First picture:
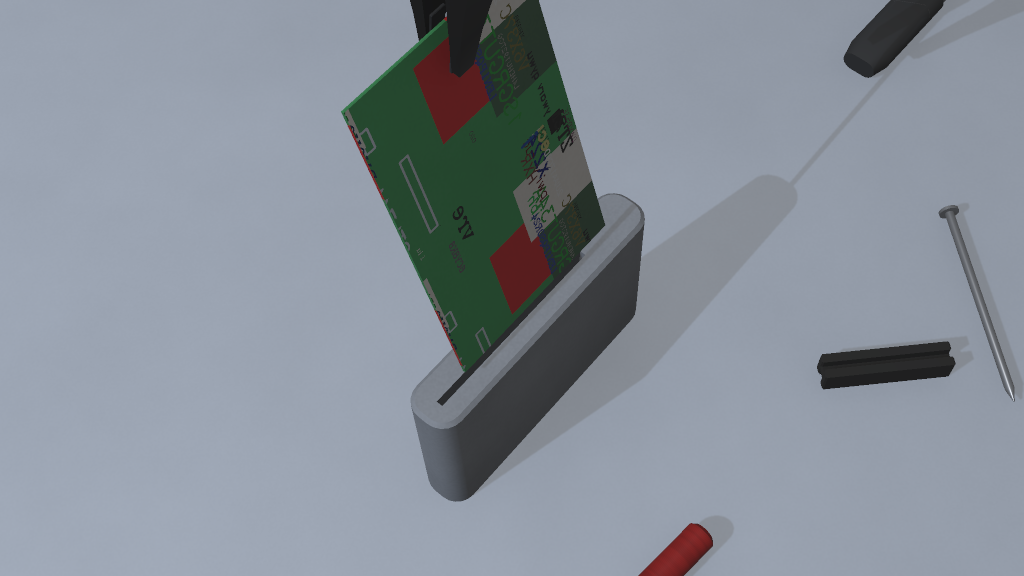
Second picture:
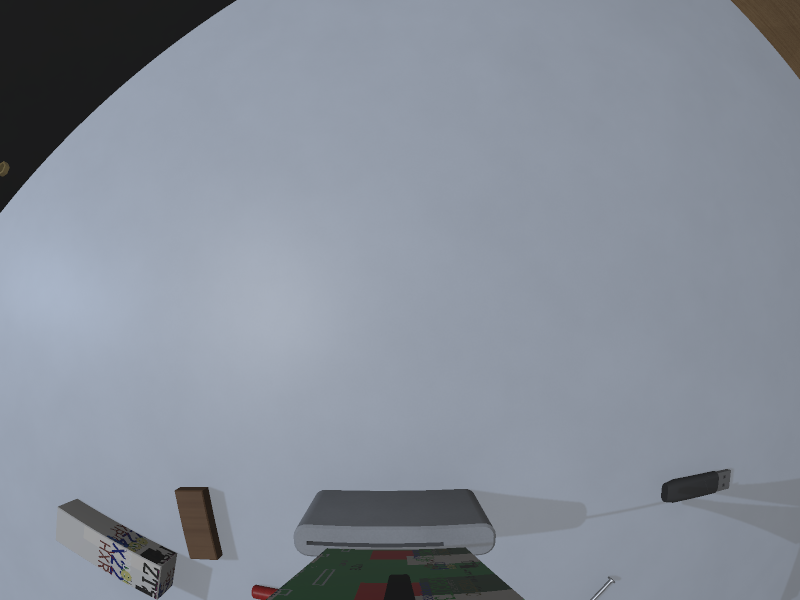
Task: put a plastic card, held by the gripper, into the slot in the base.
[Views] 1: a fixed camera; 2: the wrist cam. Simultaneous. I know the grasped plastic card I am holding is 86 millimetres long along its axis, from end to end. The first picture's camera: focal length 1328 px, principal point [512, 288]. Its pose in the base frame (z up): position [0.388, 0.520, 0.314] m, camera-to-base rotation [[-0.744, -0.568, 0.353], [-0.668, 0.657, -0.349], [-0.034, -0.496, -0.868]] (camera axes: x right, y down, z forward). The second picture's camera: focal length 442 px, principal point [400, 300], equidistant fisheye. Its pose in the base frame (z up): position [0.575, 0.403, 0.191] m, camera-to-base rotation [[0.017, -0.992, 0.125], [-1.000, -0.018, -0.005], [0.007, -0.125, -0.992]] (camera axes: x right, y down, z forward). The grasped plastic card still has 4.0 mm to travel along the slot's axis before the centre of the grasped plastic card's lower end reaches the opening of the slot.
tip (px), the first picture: [536, 296]
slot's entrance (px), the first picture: [513, 326]
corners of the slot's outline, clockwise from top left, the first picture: [578, 252], [584, 256], [443, 404], [438, 400]
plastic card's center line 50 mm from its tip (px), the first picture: [483, 154]
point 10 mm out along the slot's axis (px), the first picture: [511, 306]
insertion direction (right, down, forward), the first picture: [0.03, 0.50, 0.87]
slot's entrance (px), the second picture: [374, 545]
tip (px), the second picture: [396, 550]
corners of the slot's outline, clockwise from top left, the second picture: [307, 540], [442, 542], [442, 546], [307, 544]
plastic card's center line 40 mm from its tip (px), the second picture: [395, 569]
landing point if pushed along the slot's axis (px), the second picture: [396, 546]
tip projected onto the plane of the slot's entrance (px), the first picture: [536, 304]
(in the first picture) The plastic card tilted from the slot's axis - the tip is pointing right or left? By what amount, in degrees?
right, 12°
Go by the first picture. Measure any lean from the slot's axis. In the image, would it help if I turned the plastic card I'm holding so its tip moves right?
No
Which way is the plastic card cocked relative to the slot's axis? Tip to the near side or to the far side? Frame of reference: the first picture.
near side
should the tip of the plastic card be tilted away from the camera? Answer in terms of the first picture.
yes
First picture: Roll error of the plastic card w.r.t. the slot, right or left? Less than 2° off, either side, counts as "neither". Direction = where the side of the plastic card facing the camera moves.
neither
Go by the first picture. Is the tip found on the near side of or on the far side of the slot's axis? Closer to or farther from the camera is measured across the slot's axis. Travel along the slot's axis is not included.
far side
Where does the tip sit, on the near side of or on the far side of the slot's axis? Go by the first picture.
far side
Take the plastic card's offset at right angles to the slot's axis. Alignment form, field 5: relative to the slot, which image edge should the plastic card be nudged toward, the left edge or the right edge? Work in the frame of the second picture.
Left edge
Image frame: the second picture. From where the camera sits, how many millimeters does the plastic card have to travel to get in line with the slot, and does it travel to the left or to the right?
8 mm, to the left
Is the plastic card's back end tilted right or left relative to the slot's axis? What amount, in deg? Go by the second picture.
left, 1°
